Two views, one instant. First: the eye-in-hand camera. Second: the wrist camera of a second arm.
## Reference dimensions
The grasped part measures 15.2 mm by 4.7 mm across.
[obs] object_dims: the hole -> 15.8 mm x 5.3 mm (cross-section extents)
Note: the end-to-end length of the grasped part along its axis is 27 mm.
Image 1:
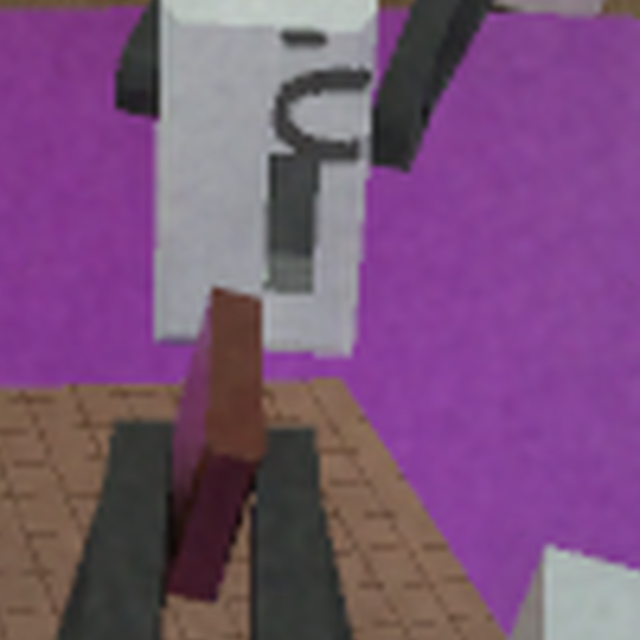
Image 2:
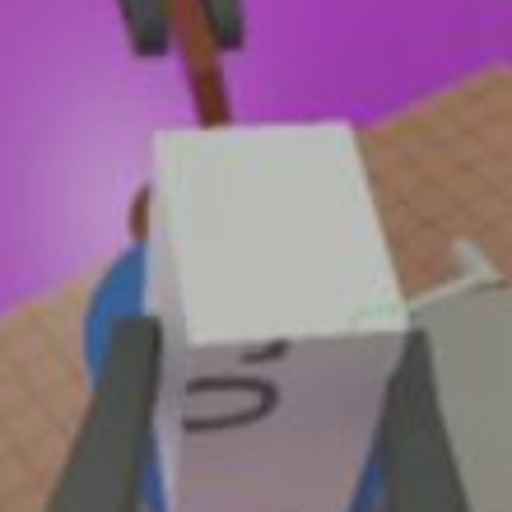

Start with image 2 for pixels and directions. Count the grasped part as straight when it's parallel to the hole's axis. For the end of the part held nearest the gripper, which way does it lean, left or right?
left
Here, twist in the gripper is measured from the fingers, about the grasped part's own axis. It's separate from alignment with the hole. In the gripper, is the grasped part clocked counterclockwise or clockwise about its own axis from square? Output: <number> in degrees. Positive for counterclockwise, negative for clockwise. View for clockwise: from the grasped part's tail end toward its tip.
-12
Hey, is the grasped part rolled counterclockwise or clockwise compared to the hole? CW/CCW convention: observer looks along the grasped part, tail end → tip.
Clockwise
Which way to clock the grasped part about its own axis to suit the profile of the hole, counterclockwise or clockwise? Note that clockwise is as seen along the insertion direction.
Counterclockwise
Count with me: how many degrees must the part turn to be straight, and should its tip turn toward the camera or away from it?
4 degrees, away from the camera.
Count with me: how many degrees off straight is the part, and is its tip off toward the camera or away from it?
4 degrees, toward the camera.
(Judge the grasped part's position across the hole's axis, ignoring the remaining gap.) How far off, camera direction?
4 mm too far from the camera.
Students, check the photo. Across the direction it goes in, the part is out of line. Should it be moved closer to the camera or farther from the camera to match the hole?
Closer
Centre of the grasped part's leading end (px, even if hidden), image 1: (216, 360)
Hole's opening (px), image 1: (291, 225)
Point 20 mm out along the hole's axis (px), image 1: (284, 298)
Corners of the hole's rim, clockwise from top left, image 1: (269, 152), (321, 156), (312, 295), (262, 291)
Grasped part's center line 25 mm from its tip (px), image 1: (210, 514)
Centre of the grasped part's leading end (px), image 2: (213, 107)
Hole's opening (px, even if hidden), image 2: (204, 250)
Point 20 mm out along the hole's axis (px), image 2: (183, 139)
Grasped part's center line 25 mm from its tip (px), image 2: (180, 9)
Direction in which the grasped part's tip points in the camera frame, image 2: [0.21, 0.80, -0.56]
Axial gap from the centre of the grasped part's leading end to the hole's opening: 29 mm
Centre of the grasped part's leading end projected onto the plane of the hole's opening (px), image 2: (246, 261)
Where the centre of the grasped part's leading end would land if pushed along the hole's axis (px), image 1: (236, 246)
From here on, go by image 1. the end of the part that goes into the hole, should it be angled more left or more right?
right
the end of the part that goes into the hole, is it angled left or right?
left
